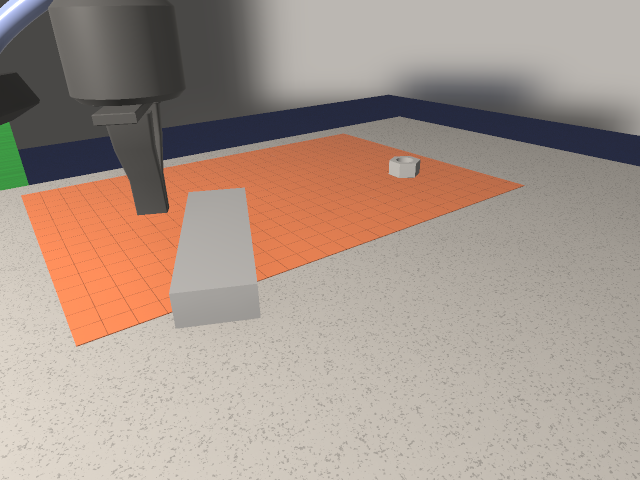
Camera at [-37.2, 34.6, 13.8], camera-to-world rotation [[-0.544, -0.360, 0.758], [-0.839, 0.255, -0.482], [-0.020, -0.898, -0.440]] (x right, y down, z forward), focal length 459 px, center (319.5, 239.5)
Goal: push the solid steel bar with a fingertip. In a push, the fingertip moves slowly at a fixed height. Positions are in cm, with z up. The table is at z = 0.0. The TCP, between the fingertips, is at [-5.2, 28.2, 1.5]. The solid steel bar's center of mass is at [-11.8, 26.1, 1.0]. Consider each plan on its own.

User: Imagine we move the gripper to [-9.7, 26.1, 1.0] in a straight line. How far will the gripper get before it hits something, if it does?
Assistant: About 1.9 cm

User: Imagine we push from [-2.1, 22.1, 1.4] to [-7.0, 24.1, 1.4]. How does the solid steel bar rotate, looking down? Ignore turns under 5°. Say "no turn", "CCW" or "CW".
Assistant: no turn

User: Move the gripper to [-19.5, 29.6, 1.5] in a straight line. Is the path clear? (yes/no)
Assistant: no

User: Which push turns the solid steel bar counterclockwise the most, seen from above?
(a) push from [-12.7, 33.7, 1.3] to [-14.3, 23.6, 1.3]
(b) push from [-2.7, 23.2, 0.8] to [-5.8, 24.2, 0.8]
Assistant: (a)

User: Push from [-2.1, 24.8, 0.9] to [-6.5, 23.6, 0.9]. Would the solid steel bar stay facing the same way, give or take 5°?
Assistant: No.

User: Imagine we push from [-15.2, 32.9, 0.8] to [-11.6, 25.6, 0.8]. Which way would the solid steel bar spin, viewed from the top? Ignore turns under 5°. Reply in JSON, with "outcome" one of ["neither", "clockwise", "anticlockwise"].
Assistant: {"outcome": "anticlockwise"}
